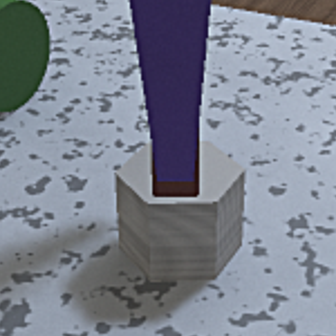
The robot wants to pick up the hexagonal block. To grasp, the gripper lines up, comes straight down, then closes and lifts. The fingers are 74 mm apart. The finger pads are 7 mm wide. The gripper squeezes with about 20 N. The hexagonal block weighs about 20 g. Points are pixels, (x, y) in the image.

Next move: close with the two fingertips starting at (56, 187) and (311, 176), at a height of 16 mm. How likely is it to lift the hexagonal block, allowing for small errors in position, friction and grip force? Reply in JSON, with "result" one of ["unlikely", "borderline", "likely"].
{"result": "borderline"}
